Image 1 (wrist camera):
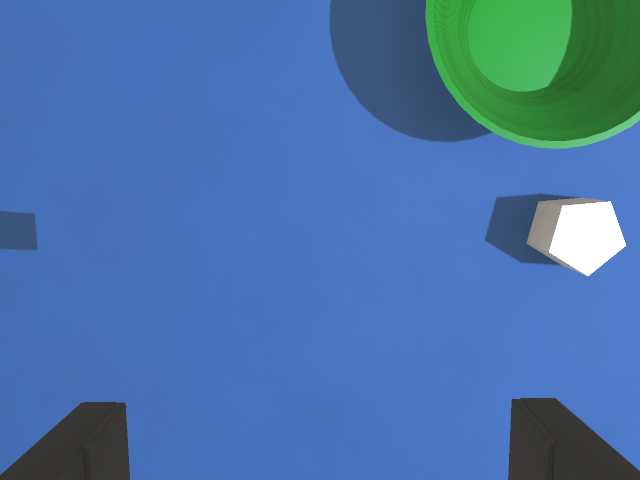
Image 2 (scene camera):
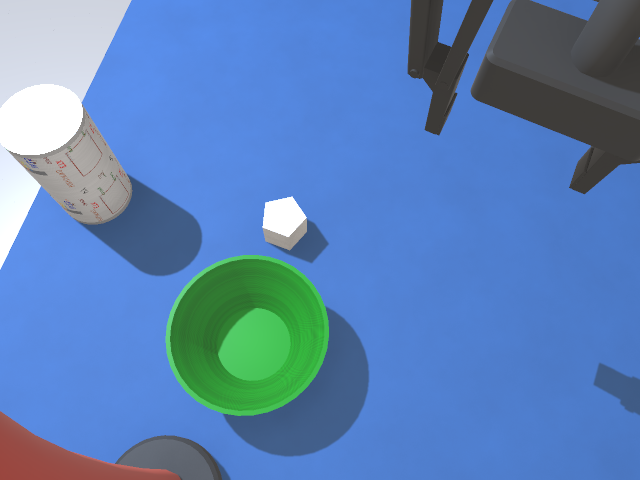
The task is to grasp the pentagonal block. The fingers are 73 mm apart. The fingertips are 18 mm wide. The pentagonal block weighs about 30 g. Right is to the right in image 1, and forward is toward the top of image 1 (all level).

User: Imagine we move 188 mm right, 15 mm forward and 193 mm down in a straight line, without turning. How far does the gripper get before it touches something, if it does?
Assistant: About 262 mm
